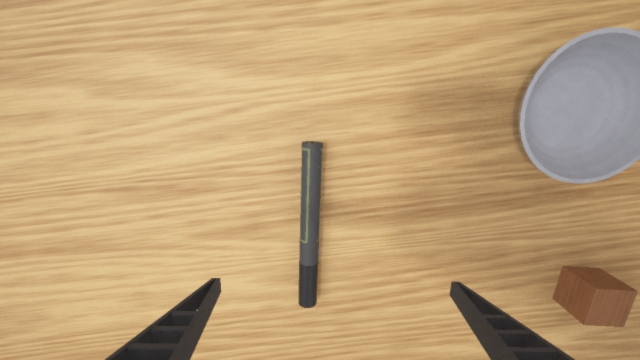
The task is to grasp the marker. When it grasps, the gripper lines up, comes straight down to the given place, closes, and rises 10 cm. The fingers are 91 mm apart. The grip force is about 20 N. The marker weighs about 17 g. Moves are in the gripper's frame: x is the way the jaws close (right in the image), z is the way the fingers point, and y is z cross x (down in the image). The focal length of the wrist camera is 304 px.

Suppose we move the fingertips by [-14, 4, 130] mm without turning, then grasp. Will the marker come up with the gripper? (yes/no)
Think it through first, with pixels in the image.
Open fingertips: [252, 193] and [364, 195]
Their height above the table: 2 mm
Way in: clear.
The fingers overlap it by 14 mm from their tips.
Width at the pads: 15 mm
Once gripped, the pads press on it head-on.
Weight: about 17 g
Center of mass: [309, 228], 27 mm horizontally from the middle of where it's gripped
The pads can hold that.
Answer: yes
